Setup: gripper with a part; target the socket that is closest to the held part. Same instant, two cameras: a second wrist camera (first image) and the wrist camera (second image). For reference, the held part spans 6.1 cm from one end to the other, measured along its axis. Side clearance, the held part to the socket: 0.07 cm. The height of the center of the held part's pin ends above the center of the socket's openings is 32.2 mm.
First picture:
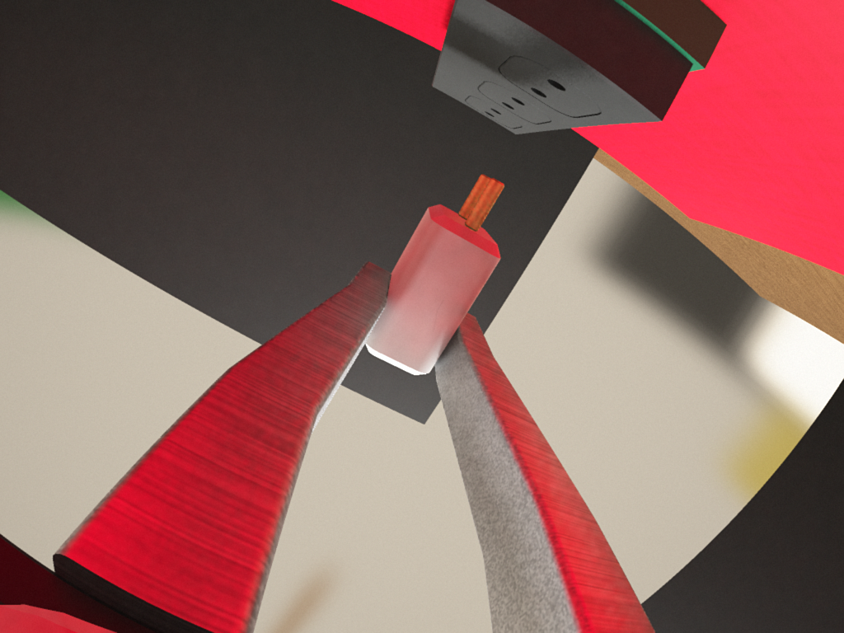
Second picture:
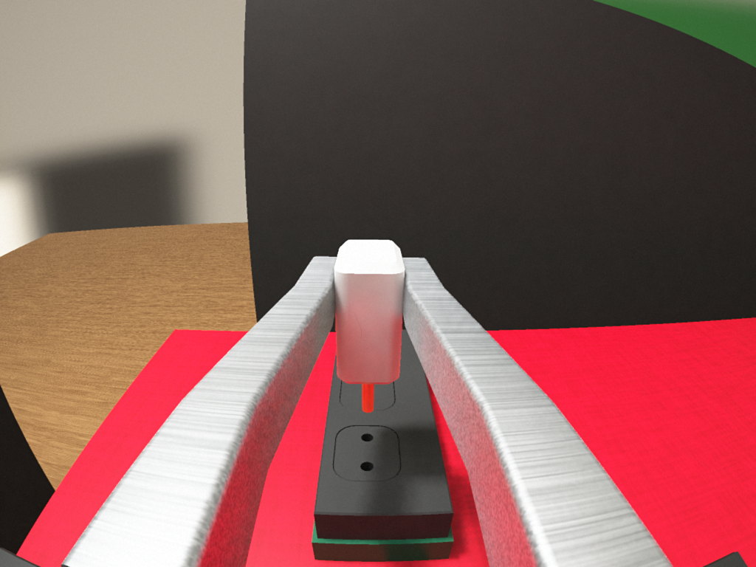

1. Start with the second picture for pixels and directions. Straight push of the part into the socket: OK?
Yes. It's lined up and straight, so push it straight in.
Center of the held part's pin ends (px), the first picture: (492, 178)
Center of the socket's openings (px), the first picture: (547, 89)
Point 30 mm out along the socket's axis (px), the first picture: (497, 172)
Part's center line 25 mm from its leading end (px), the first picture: (450, 250)
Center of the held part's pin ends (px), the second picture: (368, 395)
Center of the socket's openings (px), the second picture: (367, 451)
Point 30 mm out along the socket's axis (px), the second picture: (367, 399)
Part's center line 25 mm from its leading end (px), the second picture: (368, 342)
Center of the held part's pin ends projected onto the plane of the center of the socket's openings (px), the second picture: (367, 451)
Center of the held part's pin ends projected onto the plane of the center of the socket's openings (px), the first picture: (546, 88)
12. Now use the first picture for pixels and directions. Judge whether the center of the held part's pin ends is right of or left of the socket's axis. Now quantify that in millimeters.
0.3 mm left
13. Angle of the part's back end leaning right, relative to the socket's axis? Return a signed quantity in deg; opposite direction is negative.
-0.1
